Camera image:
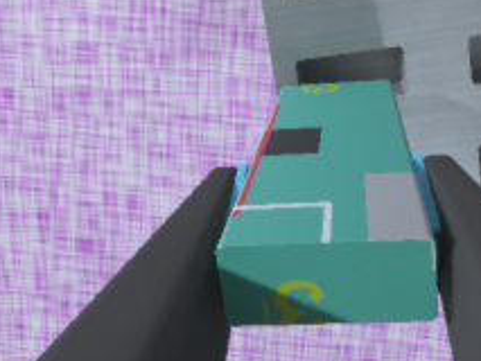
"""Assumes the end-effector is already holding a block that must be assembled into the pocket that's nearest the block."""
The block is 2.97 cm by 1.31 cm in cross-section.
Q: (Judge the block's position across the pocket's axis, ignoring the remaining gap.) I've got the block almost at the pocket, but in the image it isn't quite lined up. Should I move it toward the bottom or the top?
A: top
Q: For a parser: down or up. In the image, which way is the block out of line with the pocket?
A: down
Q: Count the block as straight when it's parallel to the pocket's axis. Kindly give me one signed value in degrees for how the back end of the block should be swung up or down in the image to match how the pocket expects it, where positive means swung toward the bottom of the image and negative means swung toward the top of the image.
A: -2°
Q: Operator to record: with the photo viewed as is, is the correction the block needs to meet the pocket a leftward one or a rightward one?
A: Rightward
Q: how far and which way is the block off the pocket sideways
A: 4.0 mm left
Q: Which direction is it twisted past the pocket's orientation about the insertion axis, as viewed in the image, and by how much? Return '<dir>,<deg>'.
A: clockwise,4
